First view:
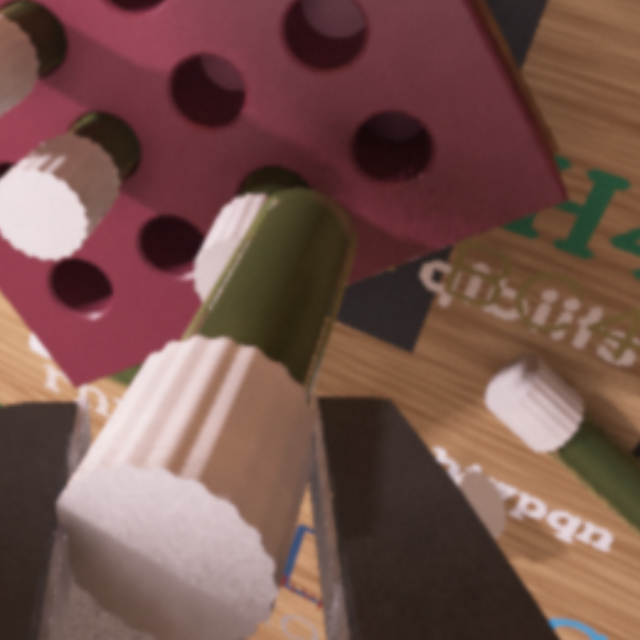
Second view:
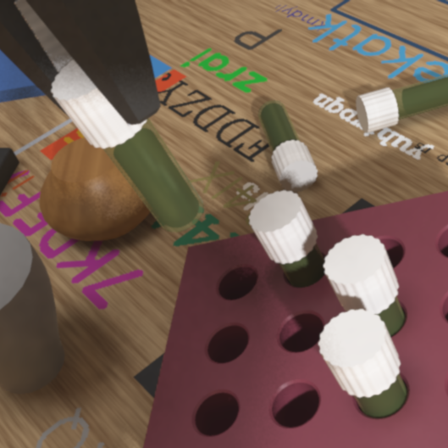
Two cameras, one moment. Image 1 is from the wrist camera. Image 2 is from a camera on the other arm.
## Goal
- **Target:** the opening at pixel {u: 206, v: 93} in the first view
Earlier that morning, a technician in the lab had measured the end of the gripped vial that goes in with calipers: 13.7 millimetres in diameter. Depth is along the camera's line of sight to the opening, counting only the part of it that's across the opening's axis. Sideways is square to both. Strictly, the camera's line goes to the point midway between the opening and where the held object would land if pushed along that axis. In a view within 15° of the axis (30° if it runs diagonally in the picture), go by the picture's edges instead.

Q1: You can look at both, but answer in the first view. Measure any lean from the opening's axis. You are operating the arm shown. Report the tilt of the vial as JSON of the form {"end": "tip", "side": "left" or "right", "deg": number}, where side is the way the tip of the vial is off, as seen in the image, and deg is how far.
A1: {"end": "tip", "side": "right", "deg": 4}
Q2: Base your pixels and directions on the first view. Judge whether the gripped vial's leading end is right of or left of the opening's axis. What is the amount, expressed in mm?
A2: 23.6 mm right
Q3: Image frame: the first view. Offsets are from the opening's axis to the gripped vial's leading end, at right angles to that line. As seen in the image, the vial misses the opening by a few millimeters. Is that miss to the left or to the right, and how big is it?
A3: To the right, 23.6 mm
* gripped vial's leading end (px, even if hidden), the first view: (305, 233)
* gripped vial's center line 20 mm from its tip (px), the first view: (266, 321)
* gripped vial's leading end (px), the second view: (183, 215)
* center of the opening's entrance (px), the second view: (300, 331)
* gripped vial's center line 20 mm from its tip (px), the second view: (148, 165)
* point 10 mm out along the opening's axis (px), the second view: (289, 312)
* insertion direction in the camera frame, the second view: [0.36, 0.57, 0.74]
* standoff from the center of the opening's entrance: 43.3 mm
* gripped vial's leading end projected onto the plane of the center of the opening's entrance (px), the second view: (245, 304)
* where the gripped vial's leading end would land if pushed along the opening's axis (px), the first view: (341, 111)
